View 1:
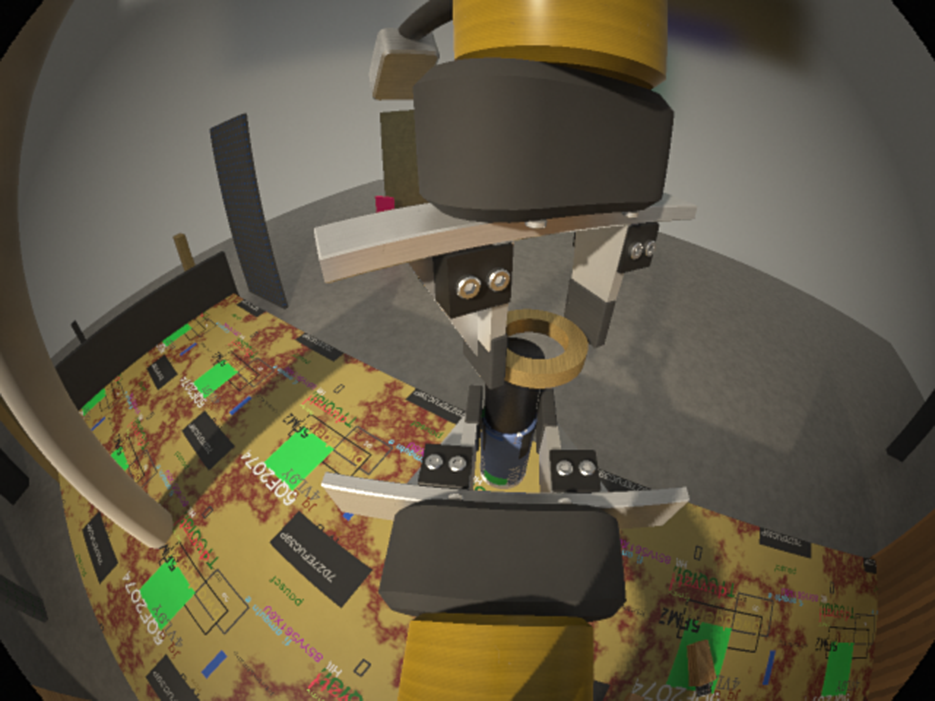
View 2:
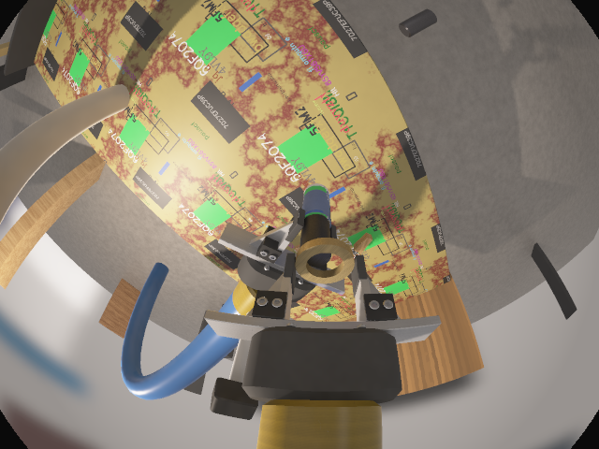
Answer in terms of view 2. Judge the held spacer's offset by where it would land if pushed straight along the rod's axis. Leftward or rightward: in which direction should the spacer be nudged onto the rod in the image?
Leftward
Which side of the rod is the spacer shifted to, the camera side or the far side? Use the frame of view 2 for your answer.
The far side, 2.0 mm.
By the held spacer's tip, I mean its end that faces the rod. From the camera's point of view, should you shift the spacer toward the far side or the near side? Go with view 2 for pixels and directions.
The near side
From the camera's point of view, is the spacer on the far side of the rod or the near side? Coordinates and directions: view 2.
The far side
